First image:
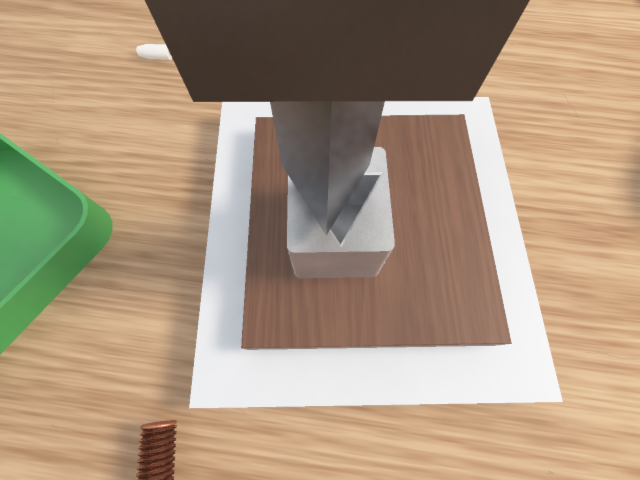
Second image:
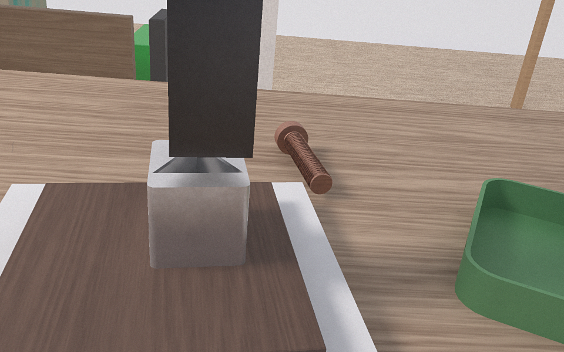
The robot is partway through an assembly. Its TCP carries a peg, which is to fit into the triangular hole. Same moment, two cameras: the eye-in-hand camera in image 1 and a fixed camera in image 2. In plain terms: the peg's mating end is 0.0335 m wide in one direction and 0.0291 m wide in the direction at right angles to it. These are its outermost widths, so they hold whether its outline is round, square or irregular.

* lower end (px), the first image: [325, 187]
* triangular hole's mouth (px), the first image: [338, 196]
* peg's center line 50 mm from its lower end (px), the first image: [328, 81]
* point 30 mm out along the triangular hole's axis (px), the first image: [343, 150]
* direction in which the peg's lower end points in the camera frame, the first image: [0.00, 0.35, 0.94]
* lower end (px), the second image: [210, 147]
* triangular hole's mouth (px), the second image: [198, 161]
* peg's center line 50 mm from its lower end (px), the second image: [213, 26]
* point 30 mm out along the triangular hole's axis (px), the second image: [199, 94]
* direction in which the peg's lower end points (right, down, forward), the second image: [-0.09, 0.89, 0.44]
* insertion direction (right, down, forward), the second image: [-0.09, 0.89, 0.44]
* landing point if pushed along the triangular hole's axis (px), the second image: [210, 161]
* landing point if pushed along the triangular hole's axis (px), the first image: [325, 195]

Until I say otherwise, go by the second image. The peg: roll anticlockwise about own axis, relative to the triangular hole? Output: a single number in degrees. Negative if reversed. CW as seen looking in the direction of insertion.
-1

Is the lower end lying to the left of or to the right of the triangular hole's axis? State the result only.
right

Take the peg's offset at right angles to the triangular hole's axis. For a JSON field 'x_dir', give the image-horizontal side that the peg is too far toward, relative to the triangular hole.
right

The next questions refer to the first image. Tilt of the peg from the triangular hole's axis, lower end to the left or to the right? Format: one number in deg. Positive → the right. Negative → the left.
0

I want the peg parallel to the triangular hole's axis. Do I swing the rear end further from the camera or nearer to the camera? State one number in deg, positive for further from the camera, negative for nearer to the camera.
0
